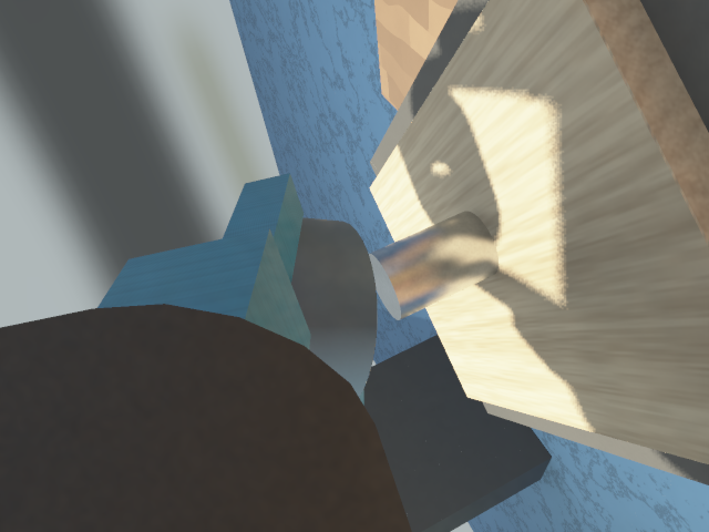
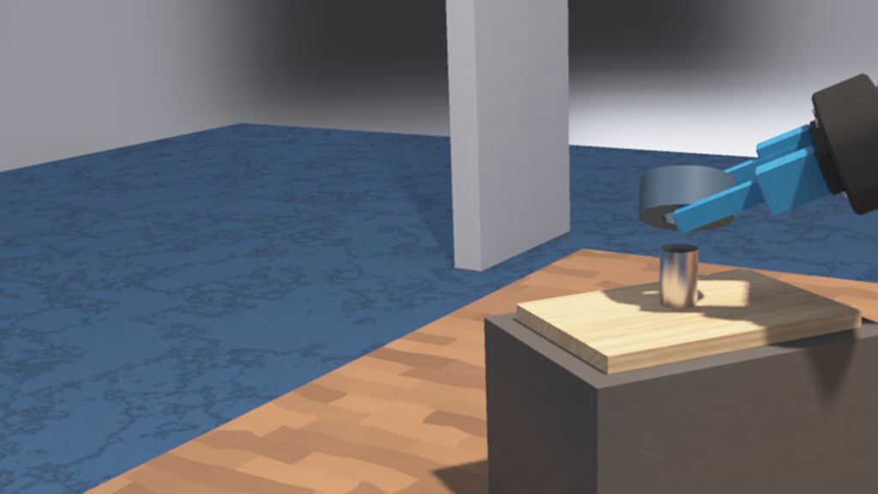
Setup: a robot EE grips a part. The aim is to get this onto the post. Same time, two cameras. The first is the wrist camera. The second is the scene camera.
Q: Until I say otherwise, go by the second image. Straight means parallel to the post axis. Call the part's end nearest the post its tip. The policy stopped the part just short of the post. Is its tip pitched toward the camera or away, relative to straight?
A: Its tip is pitched toward the camera.
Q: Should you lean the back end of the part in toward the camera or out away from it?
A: toward
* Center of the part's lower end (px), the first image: (334, 315)
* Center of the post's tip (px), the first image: (383, 286)
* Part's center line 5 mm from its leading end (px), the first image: (316, 315)
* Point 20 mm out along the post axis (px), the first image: (318, 316)
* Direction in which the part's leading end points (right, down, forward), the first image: [0.90, 0.05, 0.42]
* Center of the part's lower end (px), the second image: (685, 218)
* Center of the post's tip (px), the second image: (679, 248)
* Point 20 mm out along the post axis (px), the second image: (679, 211)
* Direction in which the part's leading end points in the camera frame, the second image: [-0.08, 0.97, -0.25]
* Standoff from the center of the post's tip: 16.4 mm
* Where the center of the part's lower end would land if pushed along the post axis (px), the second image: (685, 248)
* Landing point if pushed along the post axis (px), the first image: (388, 290)
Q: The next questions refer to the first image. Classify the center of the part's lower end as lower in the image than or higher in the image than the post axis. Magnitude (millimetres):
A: Lower, 1.5 mm
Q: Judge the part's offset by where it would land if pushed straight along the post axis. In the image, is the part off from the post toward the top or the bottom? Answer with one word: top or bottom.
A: bottom
